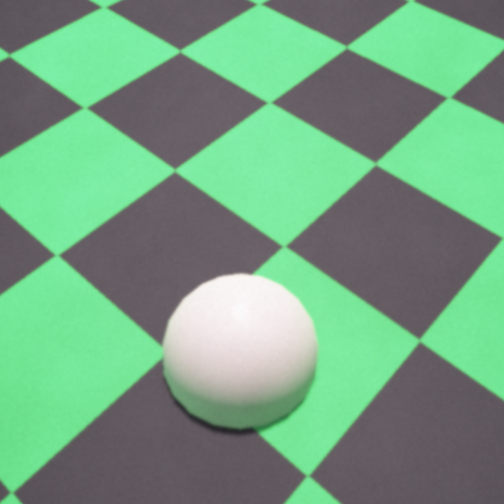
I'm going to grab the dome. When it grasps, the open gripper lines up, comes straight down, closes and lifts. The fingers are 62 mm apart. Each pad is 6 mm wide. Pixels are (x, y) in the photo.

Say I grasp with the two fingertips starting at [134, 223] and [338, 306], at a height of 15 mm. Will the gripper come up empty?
Yes
